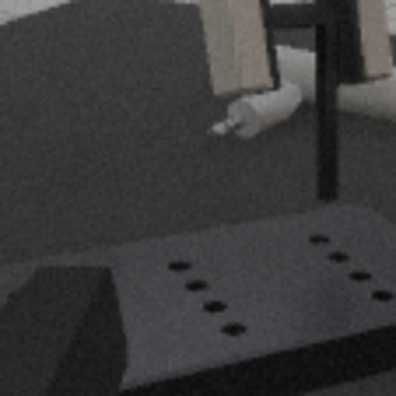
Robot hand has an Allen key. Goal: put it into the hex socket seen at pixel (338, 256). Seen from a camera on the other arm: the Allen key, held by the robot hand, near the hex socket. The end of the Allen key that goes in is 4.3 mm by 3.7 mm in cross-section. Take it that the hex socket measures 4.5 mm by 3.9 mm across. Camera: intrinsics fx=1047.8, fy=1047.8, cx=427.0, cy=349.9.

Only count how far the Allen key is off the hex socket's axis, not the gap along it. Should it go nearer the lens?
Yes
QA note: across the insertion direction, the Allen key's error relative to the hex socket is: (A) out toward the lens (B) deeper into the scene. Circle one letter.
B
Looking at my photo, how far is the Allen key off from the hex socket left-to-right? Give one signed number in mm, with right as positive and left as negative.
-2.2 mm
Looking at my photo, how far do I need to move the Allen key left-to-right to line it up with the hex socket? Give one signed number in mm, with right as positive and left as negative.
+2.2 mm
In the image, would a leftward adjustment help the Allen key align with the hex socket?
No
